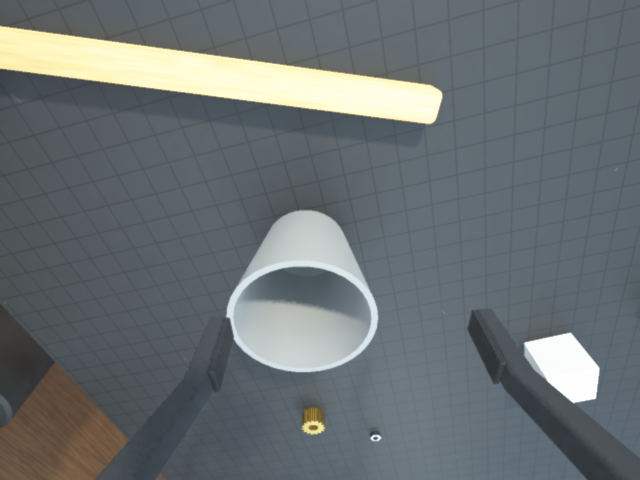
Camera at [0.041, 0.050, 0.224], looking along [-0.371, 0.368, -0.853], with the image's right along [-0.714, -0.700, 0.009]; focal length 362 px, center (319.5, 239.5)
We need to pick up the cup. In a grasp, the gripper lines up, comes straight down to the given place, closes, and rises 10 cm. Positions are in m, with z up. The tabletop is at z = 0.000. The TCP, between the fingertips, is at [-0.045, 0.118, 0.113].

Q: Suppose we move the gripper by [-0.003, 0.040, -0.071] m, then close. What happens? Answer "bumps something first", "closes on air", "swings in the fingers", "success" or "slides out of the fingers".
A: success

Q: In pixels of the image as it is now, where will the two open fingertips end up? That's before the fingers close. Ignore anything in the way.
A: [219, 281] and [377, 276]

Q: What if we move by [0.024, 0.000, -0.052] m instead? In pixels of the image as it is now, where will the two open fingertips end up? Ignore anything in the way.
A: [215, 230] and [406, 224]

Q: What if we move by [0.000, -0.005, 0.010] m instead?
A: [234, 338] and [489, 331]

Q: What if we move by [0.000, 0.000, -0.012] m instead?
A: [237, 306] and [459, 299]

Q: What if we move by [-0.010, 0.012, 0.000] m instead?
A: [234, 352] and [459, 345]

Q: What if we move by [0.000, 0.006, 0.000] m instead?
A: [223, 334] and [456, 327]

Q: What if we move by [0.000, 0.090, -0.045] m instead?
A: [158, 349] and [318, 344]

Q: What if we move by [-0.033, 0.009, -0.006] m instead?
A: [279, 362] and [487, 356]

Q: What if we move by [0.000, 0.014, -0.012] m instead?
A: [218, 323] and [433, 317]
